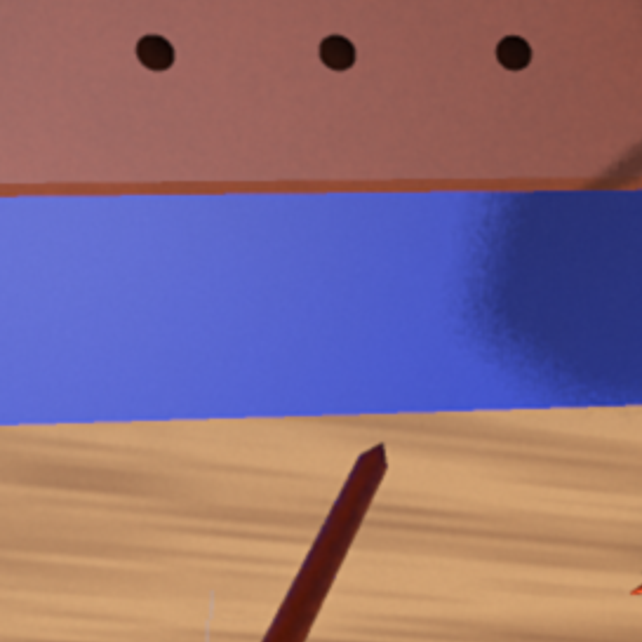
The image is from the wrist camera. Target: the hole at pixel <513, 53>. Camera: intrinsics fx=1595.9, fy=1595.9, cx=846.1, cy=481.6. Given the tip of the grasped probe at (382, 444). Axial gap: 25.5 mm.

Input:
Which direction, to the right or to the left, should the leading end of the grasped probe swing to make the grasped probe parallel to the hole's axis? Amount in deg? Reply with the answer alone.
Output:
Left, 6°
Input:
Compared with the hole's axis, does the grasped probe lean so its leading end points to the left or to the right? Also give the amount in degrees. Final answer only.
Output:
Right, 6°
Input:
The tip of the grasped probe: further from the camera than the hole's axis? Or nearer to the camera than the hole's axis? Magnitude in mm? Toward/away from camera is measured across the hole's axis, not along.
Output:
Further, 24.7 mm
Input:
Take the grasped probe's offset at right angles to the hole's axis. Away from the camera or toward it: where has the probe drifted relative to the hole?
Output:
Away from it
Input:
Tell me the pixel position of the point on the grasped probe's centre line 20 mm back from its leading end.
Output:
(313, 582)
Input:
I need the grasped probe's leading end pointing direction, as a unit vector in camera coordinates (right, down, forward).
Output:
[-0.04, -0.45, 0.89]
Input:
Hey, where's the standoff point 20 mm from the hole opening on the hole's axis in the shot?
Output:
(503, 116)
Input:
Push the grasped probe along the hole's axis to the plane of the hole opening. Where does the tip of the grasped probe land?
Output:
(413, 316)
